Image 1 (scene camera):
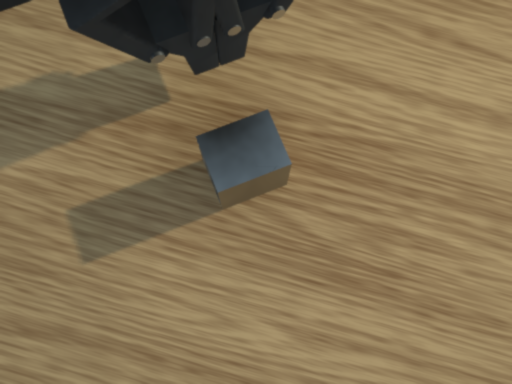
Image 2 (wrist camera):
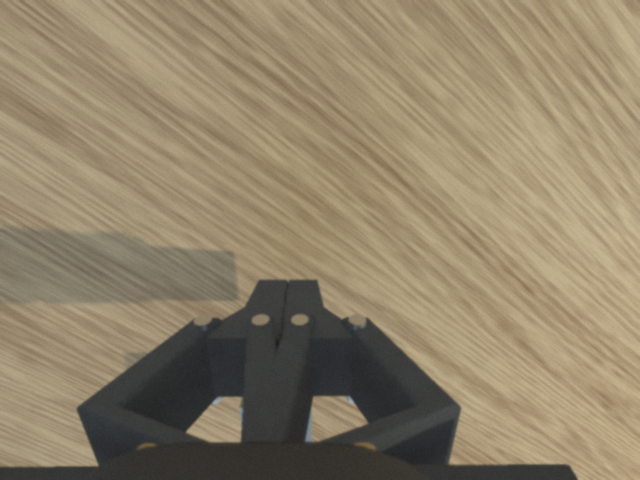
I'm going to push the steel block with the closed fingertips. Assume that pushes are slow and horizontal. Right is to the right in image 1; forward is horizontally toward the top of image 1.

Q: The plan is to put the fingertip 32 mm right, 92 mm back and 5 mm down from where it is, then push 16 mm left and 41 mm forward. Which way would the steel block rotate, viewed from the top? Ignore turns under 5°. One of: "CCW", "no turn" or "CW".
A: no turn
